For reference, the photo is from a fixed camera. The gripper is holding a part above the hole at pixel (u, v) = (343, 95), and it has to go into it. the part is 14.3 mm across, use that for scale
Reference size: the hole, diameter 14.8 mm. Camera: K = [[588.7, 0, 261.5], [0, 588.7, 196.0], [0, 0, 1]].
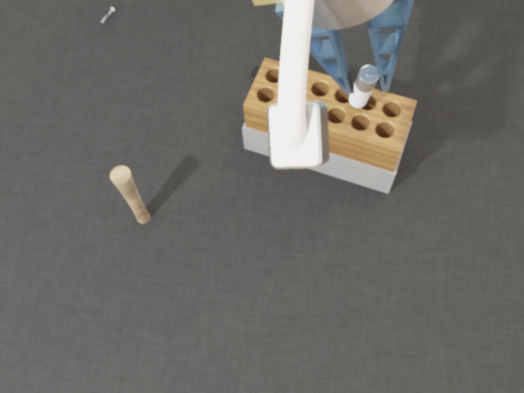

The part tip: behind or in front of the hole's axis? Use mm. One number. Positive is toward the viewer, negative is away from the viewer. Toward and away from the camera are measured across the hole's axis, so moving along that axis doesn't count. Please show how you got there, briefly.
Tip at [358, 99], hole at [343, 95]
Gap along the axis ≈ 10.0 mm
Pushed straight in, it lands at [356, 106]
Its miss has a component of 9.3 px toward the viewer
Scale that way ≈ 1.03 px/mm
Offset = 9.3 / 1.03 = 9.0 mm
So: 9.0

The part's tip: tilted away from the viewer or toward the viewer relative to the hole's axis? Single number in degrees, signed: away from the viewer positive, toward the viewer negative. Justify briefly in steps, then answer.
Tip at [358, 99]
50 mm back along its center line: [369, 74]
If it were straight, that would be at [366, 60]
The difference has a component of 12.1 px toward the viewer
At about 1.13 px/mm, that's 12.1 / 1.13 = 10.7 mm
Its back end leans asin(10.7 / 50) = 12° that way, so its tip points away from the viewer
So: 12

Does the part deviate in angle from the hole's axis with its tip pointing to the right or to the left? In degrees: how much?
5° left

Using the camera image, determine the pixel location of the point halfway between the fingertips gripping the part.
[367, 88]

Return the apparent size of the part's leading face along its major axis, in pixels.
18

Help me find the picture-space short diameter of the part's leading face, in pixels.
17

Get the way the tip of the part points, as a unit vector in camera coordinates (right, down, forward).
[0.00, 0.20, 0.98]
